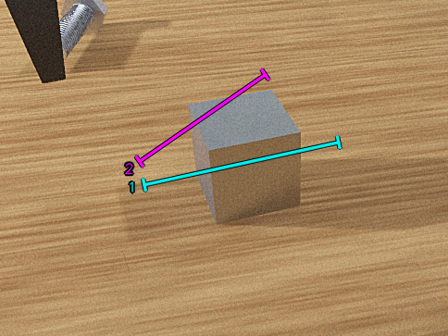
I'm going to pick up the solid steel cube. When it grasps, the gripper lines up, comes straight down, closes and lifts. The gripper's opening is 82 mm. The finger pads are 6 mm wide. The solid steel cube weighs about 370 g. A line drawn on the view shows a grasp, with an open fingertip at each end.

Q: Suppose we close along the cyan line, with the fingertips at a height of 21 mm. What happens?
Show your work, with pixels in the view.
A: Open fingertips: (144, 184) and (338, 142)
Way in: clear.
The fingers overlap it by 16 mm from their tips.
Width at the pads: 36 mm
Once gripped, the pads press on it head-on.
Weight: about 370 g
Center of mass: (244, 155), 9 mm horizontally from the middle of where it's gripped
The pads can hold that.
Answer: It's held firmly, and lifts cleanly.
